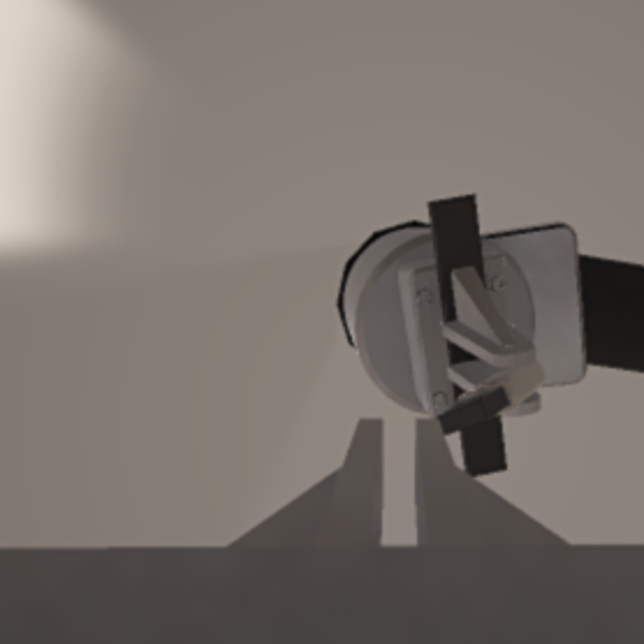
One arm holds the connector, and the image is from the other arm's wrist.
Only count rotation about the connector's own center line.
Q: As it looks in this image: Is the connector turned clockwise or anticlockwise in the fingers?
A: anticlockwise
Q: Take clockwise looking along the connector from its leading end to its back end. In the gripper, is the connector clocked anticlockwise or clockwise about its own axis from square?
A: anticlockwise
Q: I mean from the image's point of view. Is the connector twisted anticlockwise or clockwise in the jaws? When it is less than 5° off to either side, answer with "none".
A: anticlockwise
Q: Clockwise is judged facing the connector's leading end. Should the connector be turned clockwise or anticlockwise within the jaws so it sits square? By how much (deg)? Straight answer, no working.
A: clockwise, 20°
